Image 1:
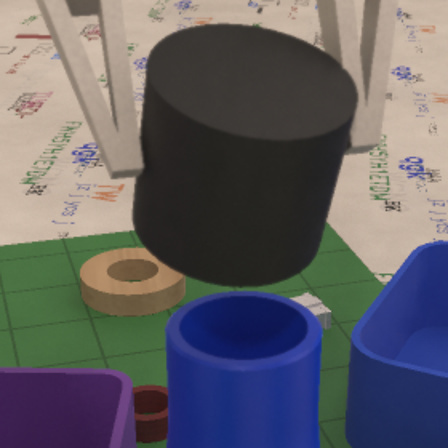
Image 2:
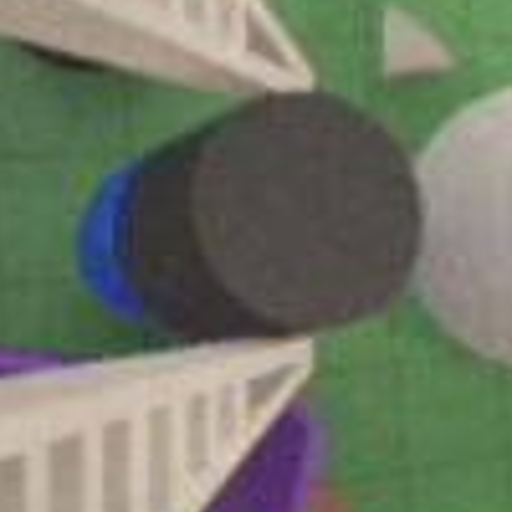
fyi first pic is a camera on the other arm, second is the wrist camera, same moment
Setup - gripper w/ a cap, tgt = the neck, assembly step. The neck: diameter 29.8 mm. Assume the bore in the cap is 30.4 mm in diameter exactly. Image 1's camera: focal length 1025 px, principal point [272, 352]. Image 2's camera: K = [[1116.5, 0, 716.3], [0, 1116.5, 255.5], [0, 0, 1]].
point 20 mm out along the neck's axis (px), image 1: [244, 229]
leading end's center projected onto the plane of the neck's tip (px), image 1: [227, 330]
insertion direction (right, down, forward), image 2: [-0.52, 0.03, 0.85]
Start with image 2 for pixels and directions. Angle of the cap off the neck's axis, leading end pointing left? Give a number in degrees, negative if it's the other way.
+15
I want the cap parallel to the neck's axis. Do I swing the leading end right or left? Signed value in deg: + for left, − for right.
-15
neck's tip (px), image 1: [243, 326]
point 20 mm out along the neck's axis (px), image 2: [218, 217]
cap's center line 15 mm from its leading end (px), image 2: [269, 223]
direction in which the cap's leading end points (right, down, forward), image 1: [-0.17, 0.70, 0.70]
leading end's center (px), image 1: [227, 224]
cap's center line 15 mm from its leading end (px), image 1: [240, 154]
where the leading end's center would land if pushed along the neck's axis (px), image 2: [208, 243]
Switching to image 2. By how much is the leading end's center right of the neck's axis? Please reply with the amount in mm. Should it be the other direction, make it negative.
+1.0
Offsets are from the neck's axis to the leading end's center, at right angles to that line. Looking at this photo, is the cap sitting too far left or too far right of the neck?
It's sitting too far right.
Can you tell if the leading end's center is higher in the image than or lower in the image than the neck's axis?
lower
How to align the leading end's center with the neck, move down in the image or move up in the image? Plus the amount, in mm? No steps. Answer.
3.2 mm up
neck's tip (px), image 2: [202, 224]
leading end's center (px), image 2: [226, 238]
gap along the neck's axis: 21.6 mm
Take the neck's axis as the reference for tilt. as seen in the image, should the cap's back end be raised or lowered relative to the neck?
it should be lowered.
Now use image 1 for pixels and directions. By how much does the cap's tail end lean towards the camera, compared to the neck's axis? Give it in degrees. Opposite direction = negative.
+14
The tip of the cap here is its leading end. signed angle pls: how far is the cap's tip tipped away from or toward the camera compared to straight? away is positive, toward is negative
+14°
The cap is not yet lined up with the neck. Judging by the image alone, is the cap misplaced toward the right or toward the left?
Toward the left
